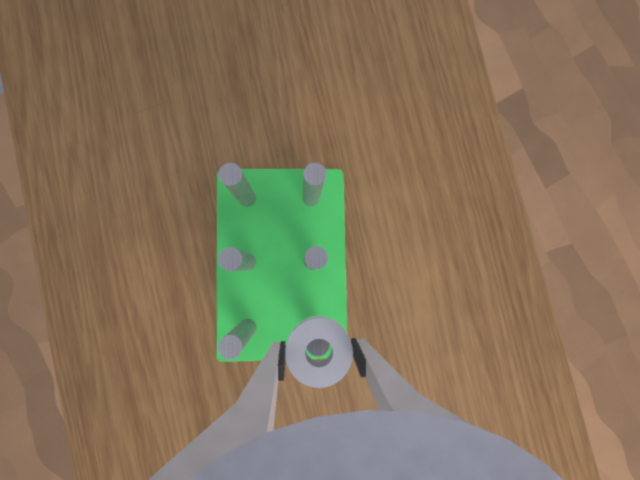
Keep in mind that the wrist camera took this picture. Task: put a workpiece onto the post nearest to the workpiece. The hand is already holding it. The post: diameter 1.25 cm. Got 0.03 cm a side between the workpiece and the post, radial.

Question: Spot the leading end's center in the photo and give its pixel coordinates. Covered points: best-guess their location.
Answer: (318, 347)
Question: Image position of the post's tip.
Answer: (317, 344)
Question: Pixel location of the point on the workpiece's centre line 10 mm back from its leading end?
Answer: (318, 351)
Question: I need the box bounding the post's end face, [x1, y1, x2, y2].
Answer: [306, 332, 329, 356]
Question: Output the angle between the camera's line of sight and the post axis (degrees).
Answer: 11°
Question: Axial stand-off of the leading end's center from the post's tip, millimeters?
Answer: Unclear when looking along the axis: about 0 to 18 mm. A look from the side would help.
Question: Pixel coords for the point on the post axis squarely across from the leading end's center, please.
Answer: (318, 347)
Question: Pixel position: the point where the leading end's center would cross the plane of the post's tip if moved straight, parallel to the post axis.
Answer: (317, 344)
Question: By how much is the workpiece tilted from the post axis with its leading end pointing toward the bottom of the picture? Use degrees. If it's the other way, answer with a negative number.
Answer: 0
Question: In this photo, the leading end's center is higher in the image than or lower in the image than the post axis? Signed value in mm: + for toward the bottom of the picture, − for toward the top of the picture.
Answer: -0.2
